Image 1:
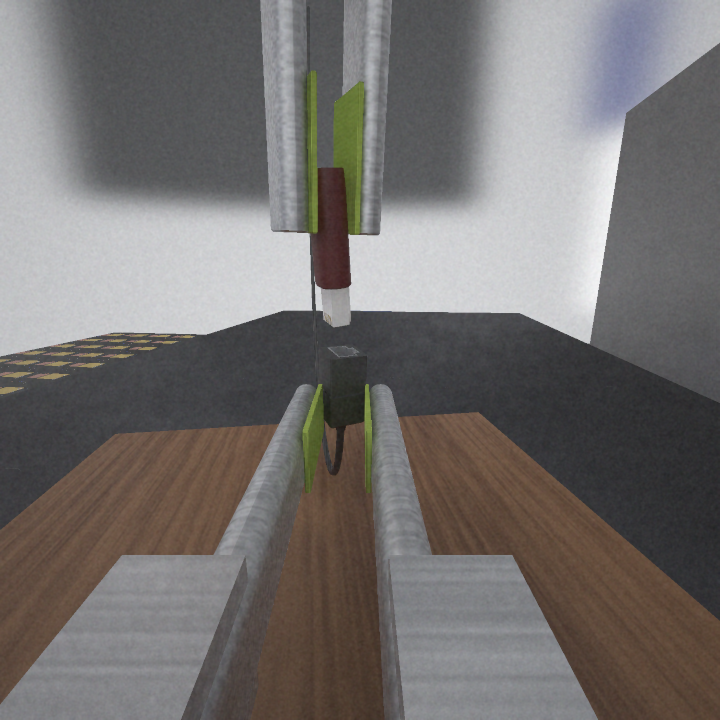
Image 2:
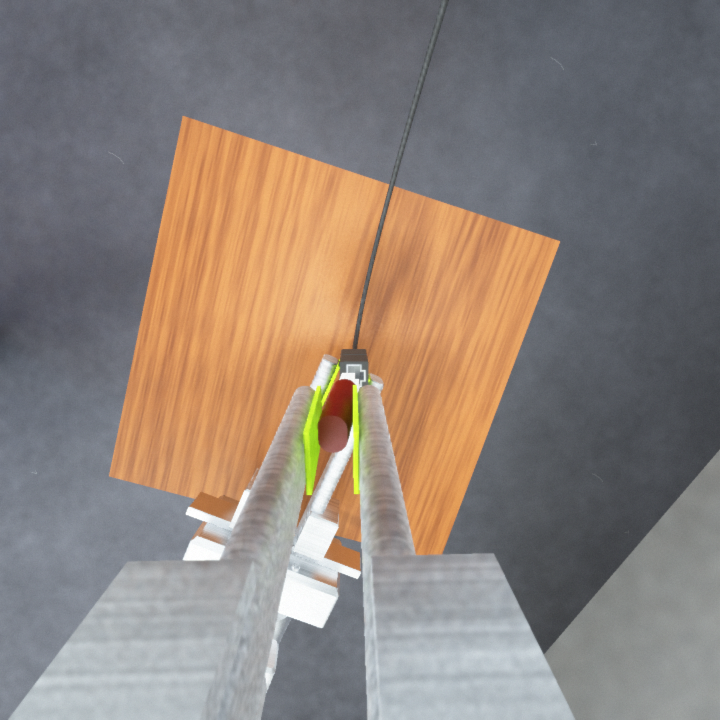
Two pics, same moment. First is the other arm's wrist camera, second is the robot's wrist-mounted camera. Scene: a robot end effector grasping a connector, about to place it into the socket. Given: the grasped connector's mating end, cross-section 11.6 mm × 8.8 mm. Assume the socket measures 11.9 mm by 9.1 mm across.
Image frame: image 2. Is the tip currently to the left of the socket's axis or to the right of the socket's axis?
left

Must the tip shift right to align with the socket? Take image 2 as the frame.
yes

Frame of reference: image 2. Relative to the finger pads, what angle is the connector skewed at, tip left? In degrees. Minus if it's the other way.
-6

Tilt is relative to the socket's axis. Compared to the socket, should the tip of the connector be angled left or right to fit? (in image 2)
Left.

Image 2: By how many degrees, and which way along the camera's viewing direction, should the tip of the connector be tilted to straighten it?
2° away from the camera
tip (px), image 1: (336, 322)
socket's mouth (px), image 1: (342, 351)
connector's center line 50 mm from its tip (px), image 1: (325, 183)
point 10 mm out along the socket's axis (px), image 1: (342, 328)
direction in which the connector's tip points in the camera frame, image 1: [0.05, 0.91, 0.40]
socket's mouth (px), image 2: (354, 376)
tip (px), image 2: (348, 383)
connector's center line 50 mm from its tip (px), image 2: (334, 429)
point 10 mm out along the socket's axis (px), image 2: (354, 381)
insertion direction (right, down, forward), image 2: [-0.02, -0.26, 0.97]
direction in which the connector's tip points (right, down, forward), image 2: [0.08, -0.29, 0.95]
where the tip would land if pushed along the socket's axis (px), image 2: (349, 376)
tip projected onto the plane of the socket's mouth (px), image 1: (335, 352)

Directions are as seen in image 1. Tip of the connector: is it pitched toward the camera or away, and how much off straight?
Away, 4°

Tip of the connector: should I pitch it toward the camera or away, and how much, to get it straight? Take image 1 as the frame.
Toward, 4°
